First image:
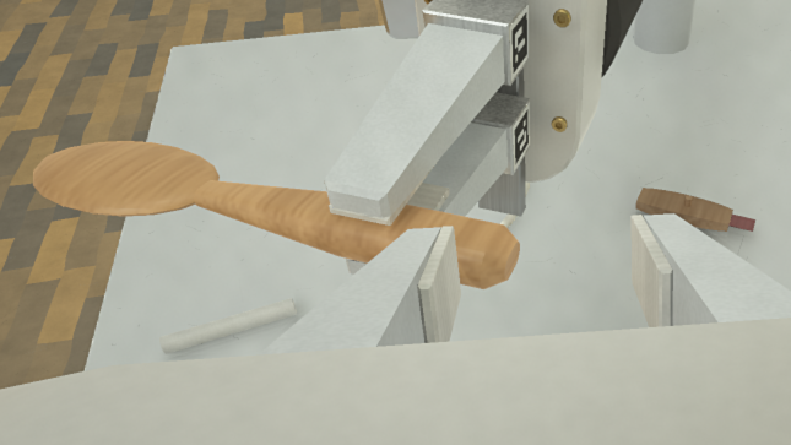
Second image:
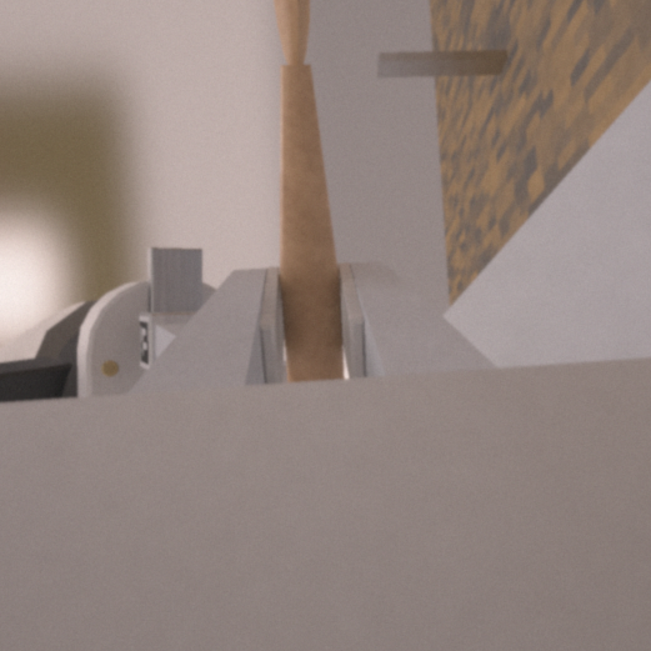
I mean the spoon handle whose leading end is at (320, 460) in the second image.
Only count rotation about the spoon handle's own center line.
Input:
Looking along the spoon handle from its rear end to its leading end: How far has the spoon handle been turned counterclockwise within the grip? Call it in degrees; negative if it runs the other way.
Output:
4

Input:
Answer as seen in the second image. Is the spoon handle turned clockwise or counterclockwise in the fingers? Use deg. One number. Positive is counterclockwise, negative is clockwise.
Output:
4

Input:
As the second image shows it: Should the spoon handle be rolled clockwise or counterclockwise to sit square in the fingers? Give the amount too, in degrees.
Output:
4° clockwise
